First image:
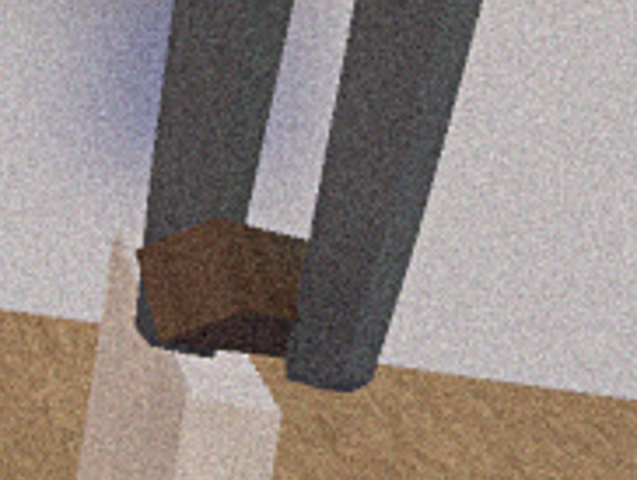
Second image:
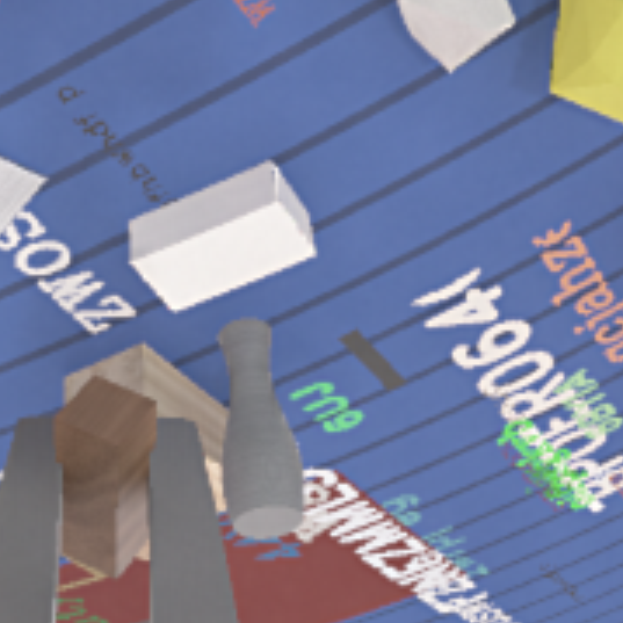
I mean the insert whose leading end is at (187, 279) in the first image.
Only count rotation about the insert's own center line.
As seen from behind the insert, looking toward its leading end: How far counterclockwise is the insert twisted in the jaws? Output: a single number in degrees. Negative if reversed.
-31
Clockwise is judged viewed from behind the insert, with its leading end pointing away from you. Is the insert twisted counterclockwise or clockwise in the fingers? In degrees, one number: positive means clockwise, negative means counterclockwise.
31
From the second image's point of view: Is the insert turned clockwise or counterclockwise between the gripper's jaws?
Clockwise
